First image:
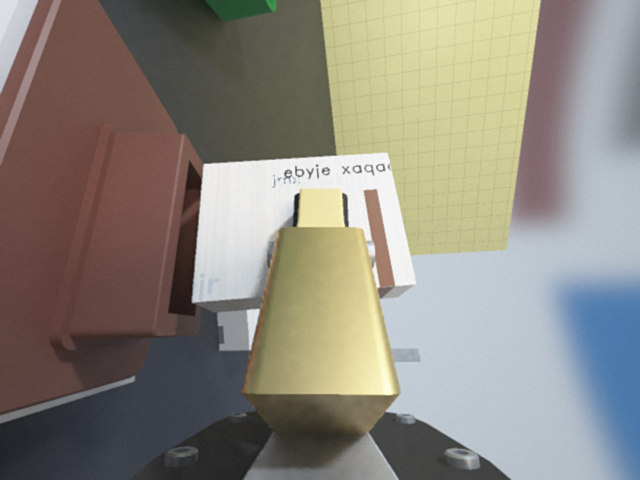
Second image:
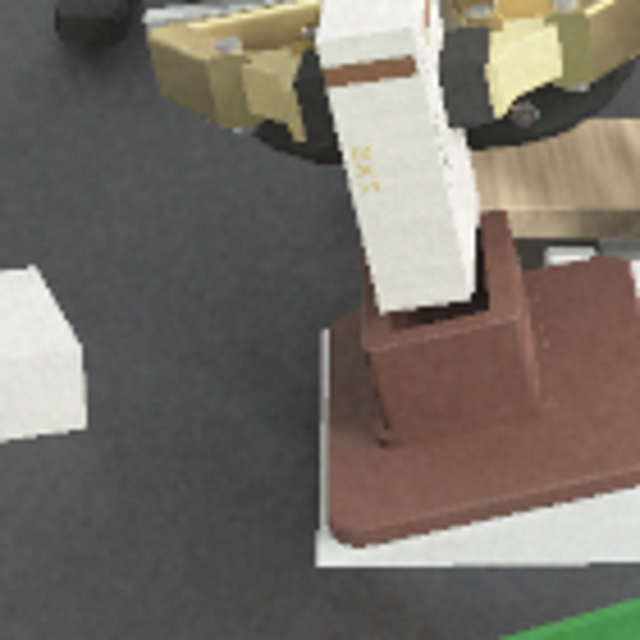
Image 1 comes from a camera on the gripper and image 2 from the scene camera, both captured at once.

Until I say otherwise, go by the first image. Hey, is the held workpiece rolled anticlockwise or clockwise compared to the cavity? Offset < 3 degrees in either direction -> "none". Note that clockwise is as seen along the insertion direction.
Clockwise

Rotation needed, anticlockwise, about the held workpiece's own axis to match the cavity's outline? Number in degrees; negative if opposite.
5.2

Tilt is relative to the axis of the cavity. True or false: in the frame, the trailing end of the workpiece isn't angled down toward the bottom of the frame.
True

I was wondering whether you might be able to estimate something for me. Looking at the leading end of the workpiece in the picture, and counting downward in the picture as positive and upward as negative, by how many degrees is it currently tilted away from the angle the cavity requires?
+4.3°

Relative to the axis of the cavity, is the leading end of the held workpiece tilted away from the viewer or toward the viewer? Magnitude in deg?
Away, 1.0 degrees
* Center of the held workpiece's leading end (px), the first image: (208,238)
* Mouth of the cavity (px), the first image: (192,240)
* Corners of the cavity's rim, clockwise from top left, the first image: (189,159), (209,189), (195,316), (167,313)
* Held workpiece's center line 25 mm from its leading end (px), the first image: (299,231)
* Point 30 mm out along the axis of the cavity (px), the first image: (302,240)
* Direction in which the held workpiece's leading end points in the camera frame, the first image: [-1.00, 0.07, -0.04]
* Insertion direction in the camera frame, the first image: [-1.00, 0.00, -0.06]
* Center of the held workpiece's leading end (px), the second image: (431,255)
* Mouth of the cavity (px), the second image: (437,275)
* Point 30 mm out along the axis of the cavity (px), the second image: (396,121)
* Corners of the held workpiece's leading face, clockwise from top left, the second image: (393,213), (478,201), (471,300), (380,313)
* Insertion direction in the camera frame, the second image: [0.18, 0.85, 0.50]
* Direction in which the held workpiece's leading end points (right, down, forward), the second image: [0.13, 0.82, 0.55]
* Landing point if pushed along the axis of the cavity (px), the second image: (436,276)
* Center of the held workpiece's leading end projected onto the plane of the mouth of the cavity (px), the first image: (192,238)
